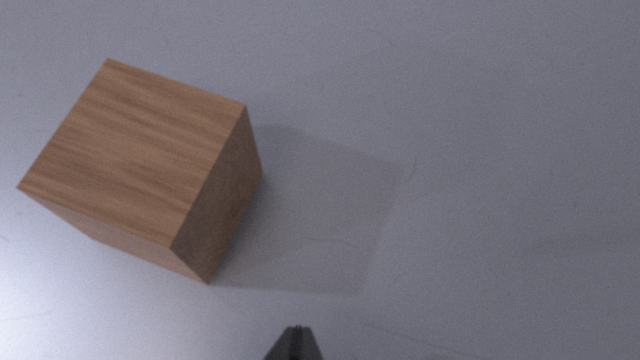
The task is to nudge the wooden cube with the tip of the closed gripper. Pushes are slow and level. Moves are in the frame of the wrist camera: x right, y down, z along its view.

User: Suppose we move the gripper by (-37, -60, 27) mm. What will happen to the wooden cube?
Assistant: It slides, and turns counterclockwise by about 20° (seen from above).
